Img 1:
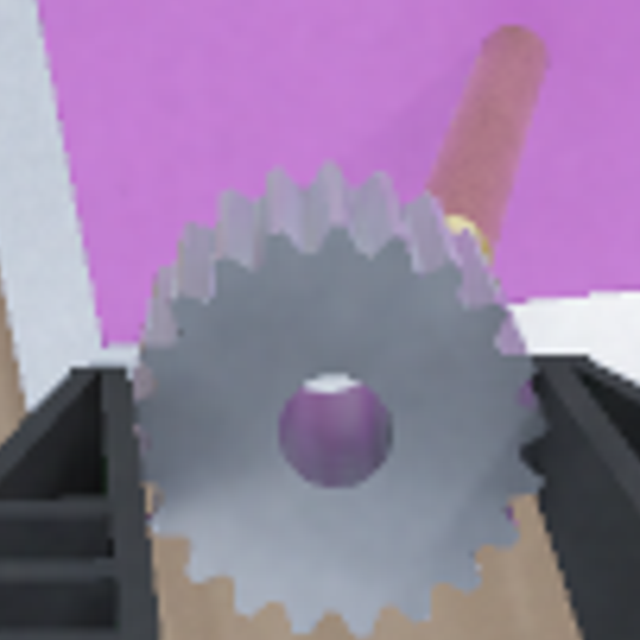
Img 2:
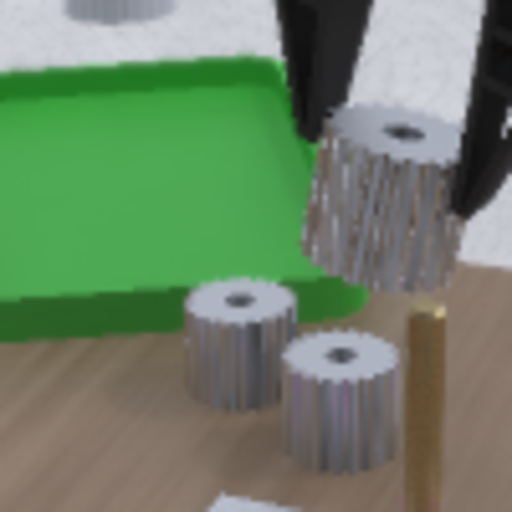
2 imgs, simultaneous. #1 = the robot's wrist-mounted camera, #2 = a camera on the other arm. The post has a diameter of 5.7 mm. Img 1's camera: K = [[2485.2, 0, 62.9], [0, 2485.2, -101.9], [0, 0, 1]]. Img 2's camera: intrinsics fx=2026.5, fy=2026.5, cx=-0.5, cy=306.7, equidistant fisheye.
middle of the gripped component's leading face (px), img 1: (326, 342)
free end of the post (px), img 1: (443, 262)
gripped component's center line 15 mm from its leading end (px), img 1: (333, 412)
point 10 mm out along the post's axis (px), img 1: (426, 314)
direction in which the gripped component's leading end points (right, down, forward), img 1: [0.08, -0.07, 0.99]
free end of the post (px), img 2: (426, 306)
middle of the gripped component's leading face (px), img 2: (376, 259)
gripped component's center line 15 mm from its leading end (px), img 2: (398, 159)
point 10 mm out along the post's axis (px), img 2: (427, 240)
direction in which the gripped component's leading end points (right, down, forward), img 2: [-0.12, 0.89, 0.45]
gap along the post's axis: 7.0 mm
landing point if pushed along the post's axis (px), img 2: (376, 304)
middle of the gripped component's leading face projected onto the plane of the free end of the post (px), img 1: (342, 305)

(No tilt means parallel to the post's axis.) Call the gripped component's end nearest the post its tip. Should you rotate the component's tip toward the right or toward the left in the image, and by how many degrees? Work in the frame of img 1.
Toward the right, 7°

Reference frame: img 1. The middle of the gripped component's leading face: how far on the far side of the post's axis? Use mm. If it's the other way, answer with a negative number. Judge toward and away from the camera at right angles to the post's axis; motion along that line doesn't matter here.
+5.1

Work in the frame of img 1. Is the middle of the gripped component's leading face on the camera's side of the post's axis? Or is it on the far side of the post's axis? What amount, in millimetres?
far side, 5.1 mm

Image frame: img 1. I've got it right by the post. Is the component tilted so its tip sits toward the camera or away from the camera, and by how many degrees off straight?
Tip away from the camera, 8°

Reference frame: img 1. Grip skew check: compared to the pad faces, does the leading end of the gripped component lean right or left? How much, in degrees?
right, 5°

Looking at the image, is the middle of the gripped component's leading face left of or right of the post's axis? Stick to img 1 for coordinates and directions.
left

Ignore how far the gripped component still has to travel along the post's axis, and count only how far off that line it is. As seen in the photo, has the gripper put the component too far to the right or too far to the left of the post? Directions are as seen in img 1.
It has put it too far to the left.
